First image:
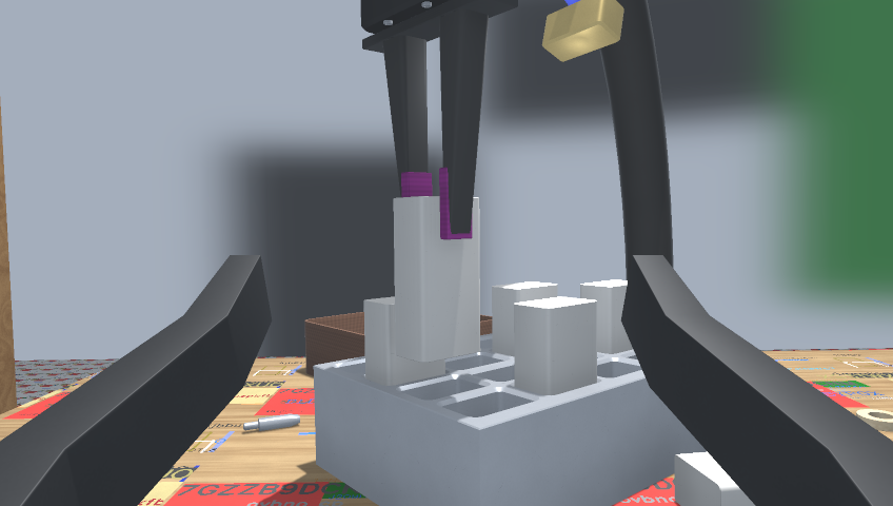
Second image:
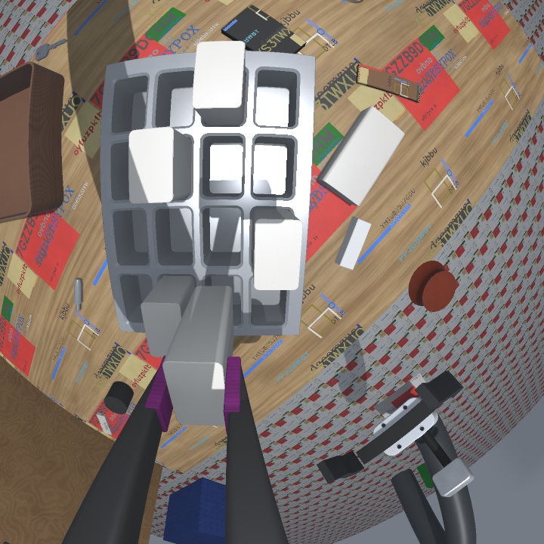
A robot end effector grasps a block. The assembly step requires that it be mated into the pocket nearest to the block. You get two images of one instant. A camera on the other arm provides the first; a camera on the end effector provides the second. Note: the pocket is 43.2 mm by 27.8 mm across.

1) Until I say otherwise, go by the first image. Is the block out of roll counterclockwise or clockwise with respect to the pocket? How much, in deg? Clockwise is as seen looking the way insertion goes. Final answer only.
counterclockwise, 1 deg

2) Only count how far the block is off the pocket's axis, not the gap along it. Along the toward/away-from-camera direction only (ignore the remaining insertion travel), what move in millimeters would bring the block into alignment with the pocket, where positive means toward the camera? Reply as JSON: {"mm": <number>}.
{"mm": 4.0}

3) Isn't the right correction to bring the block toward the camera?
Yes
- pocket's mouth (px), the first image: (443, 386)
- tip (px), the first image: (438, 353)
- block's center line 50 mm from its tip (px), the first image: (437, 263)
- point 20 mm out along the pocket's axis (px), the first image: (443, 350)
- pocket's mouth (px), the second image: (223, 302)
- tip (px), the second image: (214, 312)
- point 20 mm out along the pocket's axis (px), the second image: (220, 315)
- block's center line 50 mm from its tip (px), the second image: (205, 353)
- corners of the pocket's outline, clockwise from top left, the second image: (203, 276), (240, 277), (241, 326), (207, 326)
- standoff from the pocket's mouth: 17.3 mm
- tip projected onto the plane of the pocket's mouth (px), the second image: (217, 302)
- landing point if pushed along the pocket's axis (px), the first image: (439, 384)

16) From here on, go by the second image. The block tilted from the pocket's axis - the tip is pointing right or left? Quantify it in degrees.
0 deg

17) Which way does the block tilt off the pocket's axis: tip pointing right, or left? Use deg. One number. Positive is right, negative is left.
0
